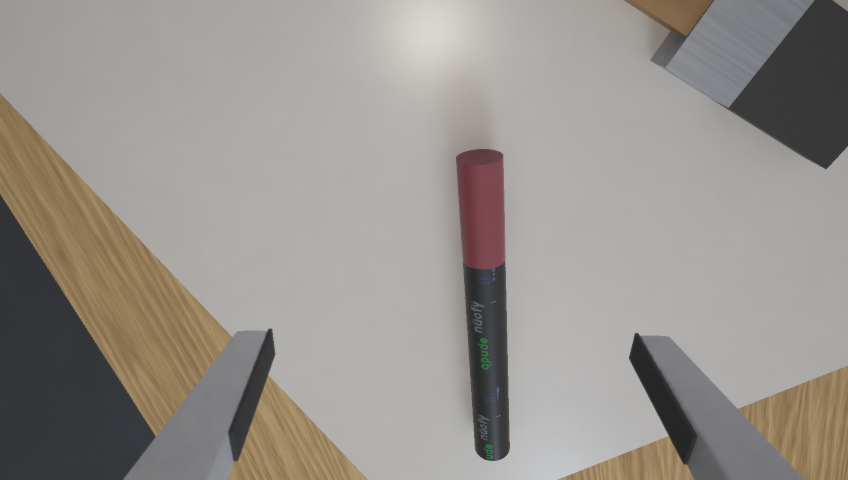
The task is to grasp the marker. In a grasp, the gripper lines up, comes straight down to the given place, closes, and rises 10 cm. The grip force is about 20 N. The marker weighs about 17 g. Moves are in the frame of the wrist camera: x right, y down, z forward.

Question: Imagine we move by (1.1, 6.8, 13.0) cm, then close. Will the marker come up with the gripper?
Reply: Yes.

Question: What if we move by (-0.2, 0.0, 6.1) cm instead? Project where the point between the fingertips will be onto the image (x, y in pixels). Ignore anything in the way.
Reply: (437, 310)

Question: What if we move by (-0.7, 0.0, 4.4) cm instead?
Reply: (422, 316)

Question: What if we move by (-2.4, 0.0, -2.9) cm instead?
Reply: (329, 373)

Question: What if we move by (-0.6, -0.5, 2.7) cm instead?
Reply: (428, 306)
